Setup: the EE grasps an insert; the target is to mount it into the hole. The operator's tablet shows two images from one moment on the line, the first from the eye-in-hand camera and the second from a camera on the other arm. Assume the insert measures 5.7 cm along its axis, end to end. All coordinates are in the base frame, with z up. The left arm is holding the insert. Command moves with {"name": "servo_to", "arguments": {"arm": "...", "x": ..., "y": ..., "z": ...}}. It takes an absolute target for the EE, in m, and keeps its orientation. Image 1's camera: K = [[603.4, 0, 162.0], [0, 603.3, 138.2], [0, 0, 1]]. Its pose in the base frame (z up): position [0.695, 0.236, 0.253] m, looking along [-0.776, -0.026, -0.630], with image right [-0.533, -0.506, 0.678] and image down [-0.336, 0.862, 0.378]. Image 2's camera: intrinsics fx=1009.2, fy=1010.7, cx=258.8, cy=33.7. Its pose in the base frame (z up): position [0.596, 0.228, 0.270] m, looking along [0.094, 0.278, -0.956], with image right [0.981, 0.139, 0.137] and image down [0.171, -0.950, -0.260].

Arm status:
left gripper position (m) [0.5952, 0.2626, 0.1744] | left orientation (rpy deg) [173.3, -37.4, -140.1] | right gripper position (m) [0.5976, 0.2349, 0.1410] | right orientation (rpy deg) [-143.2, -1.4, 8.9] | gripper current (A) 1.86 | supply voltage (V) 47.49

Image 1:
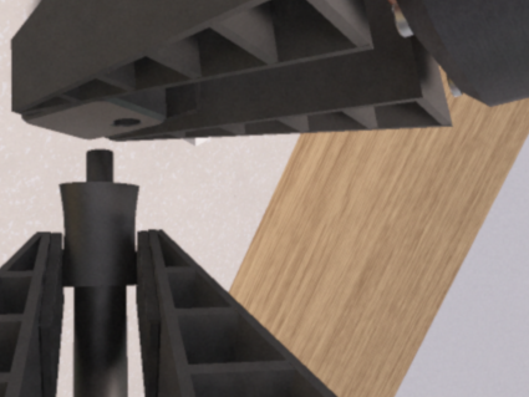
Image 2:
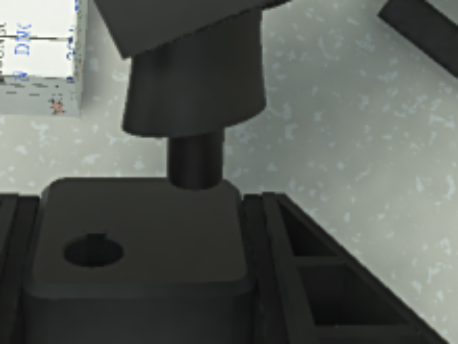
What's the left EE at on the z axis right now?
0.1744
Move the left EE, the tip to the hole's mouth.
{"name": "servo_to", "arguments": {"arm": "left", "x": 0.5860, "y": 0.2540, "z": 0.1685}}
